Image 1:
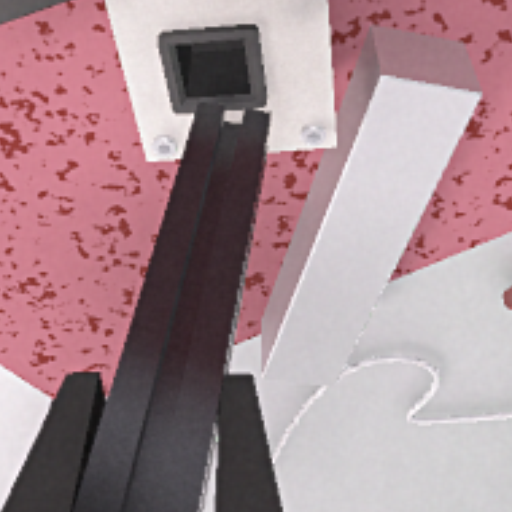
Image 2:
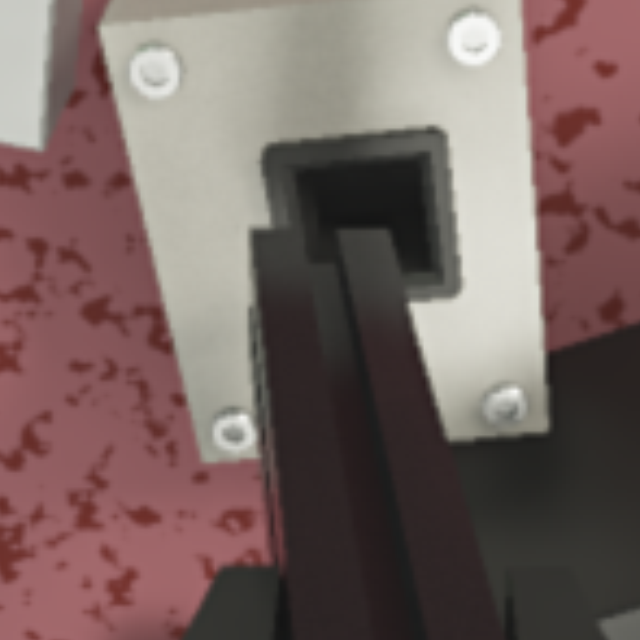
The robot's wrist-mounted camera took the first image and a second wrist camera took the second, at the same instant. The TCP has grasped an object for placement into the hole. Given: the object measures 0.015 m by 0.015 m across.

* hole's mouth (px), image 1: [213, 73]
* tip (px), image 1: [233, 134]
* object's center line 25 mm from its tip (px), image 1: [211, 227]
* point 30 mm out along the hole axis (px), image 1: [205, 166]
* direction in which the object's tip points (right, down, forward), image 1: [0.12, -0.59, 0.80]
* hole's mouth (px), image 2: [364, 227]
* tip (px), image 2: [316, 289]
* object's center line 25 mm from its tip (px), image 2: [338, 409]
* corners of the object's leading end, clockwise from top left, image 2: [249, 227], [387, 228], [379, 347], [248, 348]
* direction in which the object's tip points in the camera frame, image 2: [-0.14, -0.57, 0.81]
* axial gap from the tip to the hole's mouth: 1.9 cm
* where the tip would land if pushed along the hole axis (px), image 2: [323, 215]
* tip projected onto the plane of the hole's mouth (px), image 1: [235, 79]

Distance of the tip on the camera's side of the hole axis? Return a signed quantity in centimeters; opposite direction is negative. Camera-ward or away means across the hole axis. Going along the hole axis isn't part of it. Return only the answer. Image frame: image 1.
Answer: -0.1

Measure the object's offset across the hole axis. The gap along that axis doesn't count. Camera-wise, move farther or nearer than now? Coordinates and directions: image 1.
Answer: Nearer

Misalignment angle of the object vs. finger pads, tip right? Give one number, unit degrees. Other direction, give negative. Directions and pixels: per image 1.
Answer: 7

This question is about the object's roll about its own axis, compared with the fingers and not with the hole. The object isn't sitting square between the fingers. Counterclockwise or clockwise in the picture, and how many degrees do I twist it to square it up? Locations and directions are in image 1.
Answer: Counterclockwise, 4°

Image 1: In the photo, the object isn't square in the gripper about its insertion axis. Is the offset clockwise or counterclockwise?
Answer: Clockwise

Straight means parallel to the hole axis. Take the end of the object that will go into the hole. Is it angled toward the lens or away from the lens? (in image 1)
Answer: Toward the lens

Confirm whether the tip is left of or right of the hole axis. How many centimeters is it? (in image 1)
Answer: 0.5 cm right

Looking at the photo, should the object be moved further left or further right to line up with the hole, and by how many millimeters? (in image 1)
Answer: Further left, 5 mm

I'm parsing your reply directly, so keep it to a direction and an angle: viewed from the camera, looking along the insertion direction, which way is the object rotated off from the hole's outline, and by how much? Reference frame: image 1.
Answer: clockwise 10°

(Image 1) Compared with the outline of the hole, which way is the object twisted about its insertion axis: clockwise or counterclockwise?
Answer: It's twisted clockwise.

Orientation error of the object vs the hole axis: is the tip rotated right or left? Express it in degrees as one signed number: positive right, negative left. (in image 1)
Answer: 7

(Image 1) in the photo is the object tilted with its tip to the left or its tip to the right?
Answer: right
